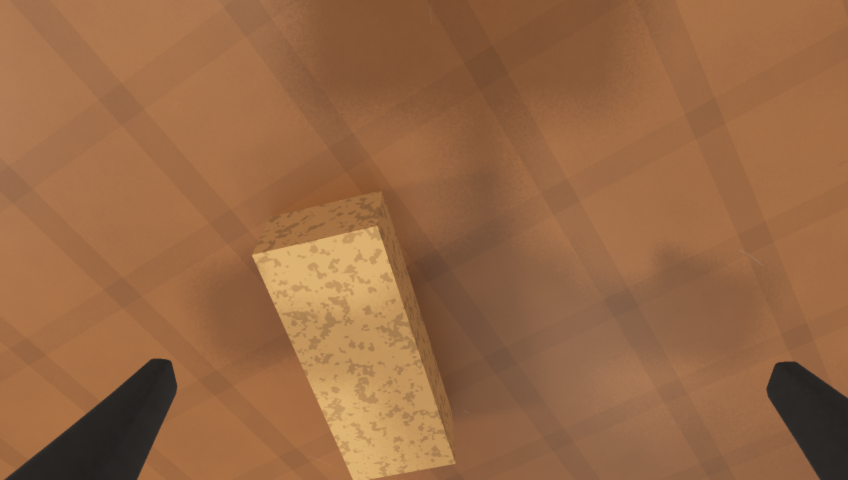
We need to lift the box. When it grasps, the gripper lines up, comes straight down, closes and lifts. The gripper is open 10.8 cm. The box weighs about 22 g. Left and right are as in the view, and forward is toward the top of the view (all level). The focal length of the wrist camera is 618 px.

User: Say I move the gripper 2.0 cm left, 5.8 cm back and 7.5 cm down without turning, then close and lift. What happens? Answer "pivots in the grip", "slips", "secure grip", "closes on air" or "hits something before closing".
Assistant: secure grip
